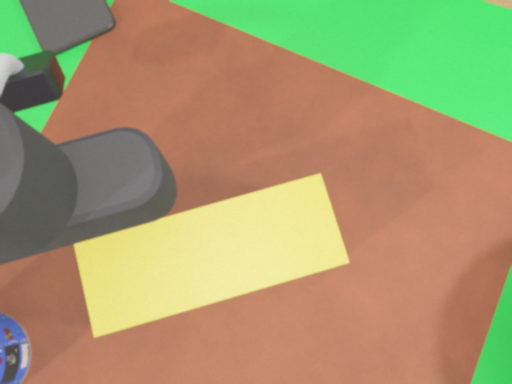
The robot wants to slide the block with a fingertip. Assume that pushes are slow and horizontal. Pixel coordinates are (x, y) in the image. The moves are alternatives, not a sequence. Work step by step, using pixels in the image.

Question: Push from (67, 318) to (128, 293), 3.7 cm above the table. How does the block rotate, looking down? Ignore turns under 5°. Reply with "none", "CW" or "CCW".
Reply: Center of mass: (216, 257)
The line of the push goes through the center of mass.
That leaves almost no lever to turn it.
Answer: none

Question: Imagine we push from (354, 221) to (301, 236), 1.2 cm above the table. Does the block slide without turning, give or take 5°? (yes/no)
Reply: Center of mass: (216, 257)
The line of the push goes through the center of mass.
That leaves almost no lever to turn it.
Answer: yes
